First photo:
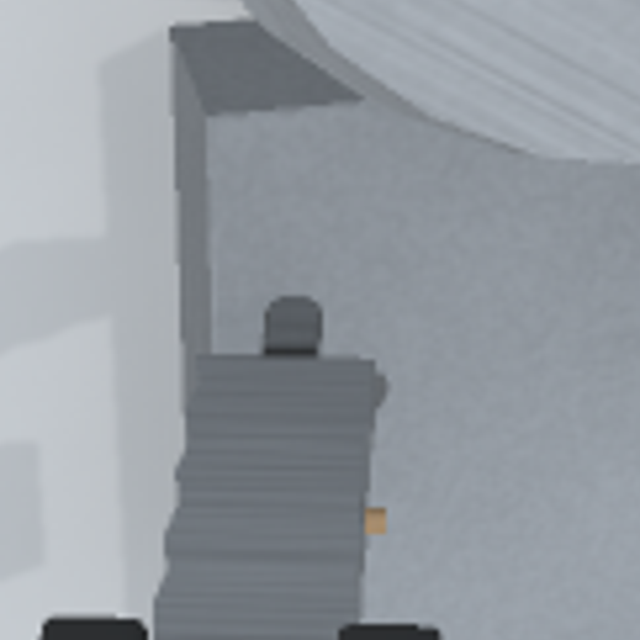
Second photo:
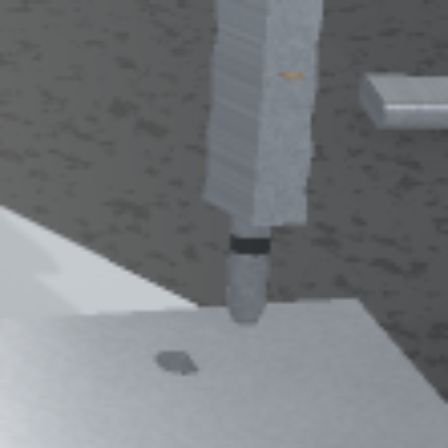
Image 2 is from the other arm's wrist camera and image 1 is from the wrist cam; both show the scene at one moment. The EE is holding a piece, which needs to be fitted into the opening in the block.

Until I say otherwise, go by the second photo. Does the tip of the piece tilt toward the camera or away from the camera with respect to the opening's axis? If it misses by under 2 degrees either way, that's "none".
toward
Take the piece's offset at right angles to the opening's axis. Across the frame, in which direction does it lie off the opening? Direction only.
right
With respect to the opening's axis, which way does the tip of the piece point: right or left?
right
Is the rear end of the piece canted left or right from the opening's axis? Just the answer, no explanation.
left
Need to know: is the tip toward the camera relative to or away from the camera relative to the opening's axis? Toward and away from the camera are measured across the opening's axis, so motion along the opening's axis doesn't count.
away
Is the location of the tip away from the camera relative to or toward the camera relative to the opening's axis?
away
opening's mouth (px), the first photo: (357, 391)
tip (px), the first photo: (295, 305)
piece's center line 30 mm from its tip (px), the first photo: (261, 598)
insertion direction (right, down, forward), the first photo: [-0.24, -0.49, 0.84]
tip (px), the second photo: (245, 321)
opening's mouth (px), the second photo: (179, 362)
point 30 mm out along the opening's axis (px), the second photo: (240, 42)
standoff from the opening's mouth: 1.1 mm
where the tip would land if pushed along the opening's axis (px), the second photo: (243, 332)
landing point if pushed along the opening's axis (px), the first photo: (292, 296)
